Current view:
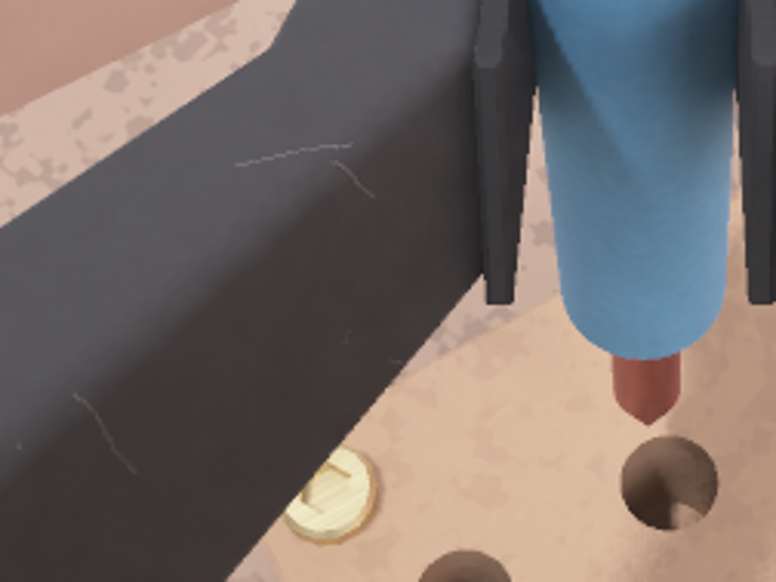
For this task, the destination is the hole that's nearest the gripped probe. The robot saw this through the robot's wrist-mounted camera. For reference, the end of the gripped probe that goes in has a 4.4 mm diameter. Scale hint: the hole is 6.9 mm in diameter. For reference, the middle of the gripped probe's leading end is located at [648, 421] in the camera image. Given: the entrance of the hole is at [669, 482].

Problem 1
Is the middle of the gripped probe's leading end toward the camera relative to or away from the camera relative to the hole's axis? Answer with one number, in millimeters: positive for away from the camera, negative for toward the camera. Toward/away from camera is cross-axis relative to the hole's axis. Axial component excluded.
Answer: +2
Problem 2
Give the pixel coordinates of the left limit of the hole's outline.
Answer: [620, 483]
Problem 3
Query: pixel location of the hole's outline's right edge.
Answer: [718, 481]
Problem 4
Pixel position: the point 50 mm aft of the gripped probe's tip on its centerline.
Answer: [635, 65]
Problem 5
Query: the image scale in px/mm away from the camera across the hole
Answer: 13.9
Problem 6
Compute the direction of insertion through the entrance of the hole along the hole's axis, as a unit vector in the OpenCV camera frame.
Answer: [0.01, 0.48, 0.88]
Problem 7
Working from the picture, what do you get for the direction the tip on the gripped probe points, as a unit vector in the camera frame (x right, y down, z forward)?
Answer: [0.01, 0.48, 0.88]
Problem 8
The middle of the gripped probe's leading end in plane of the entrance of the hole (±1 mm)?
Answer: no
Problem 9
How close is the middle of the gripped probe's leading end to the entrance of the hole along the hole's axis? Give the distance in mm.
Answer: 7 mm
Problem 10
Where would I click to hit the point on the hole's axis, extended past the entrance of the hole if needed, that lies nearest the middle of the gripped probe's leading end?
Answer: [668, 450]
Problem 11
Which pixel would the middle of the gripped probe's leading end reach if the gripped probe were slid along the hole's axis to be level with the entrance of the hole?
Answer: [649, 454]
